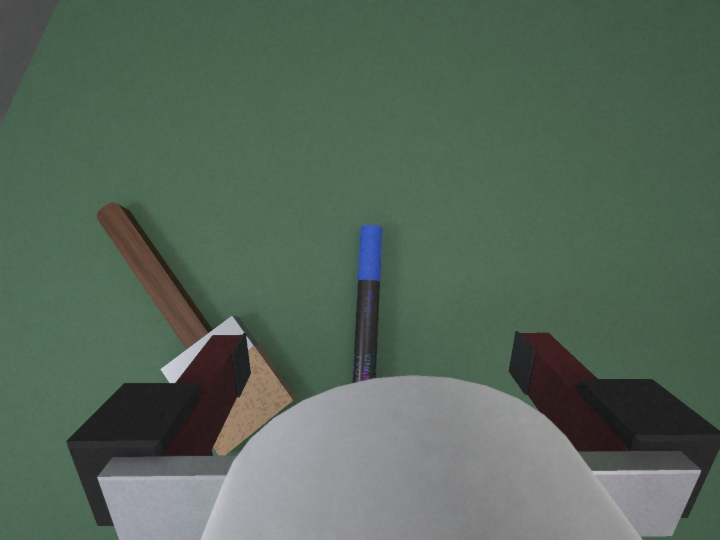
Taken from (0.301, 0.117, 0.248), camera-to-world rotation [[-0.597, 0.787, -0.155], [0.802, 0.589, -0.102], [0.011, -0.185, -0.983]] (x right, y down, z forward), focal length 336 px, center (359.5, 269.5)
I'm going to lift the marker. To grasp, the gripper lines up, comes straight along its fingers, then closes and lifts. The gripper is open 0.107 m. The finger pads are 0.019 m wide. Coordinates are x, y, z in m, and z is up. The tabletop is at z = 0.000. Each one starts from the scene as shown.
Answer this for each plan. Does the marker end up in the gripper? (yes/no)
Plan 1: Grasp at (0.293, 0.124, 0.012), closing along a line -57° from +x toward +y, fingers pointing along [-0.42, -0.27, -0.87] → yes
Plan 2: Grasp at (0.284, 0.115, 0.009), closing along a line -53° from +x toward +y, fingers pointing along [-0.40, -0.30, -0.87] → yes
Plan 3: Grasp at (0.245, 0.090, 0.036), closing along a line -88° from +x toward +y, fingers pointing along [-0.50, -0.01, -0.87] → no
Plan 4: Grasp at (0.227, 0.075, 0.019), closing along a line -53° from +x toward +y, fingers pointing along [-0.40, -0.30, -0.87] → no
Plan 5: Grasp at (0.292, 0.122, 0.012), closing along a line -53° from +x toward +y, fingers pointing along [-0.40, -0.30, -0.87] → yes
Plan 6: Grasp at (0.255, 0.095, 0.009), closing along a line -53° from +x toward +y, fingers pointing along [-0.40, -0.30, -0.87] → yes
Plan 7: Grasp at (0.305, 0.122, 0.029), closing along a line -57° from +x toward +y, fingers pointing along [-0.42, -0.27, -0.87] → no
